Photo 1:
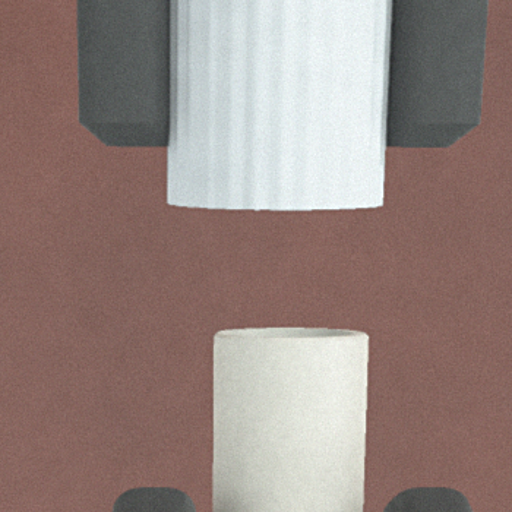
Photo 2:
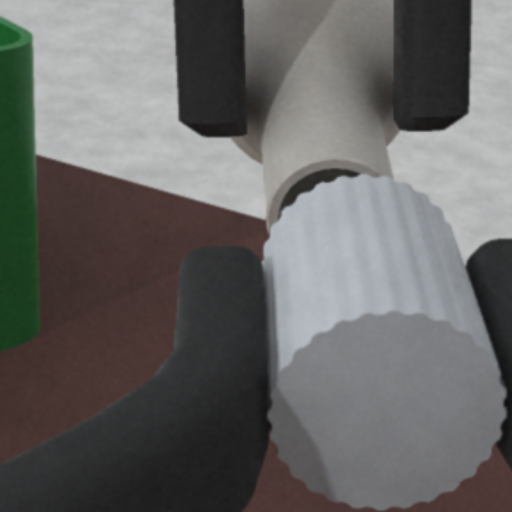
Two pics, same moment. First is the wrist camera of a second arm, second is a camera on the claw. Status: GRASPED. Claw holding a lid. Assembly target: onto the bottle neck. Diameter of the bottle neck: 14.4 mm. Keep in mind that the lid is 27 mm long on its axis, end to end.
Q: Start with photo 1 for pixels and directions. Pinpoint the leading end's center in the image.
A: (274, 203)

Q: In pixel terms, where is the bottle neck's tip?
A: (290, 332)

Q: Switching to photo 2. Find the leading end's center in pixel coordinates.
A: (359, 265)

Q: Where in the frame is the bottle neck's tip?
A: (333, 217)

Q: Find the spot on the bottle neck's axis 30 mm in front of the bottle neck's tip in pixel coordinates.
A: (356, 385)

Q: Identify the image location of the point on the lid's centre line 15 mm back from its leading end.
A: (373, 341)

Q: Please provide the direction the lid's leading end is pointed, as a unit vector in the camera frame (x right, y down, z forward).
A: [-0.01, -0.50, 0.86]

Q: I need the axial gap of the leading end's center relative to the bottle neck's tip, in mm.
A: 11.8

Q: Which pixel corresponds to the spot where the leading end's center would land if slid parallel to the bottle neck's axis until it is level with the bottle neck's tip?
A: (350, 207)

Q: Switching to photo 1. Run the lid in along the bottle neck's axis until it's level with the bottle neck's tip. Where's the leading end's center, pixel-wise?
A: (272, 333)

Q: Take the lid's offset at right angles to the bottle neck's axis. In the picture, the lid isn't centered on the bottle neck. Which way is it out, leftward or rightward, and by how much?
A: Leftward, 1.7 mm

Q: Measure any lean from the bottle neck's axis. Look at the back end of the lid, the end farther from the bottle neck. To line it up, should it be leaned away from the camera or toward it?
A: Away

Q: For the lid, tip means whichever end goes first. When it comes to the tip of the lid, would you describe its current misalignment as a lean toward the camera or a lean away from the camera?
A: Away

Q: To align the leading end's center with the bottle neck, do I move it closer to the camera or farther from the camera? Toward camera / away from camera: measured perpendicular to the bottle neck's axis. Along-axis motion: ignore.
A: farther

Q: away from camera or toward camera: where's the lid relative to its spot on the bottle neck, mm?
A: toward camera, 1.4 mm

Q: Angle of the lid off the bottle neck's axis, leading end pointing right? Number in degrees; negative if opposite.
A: 0
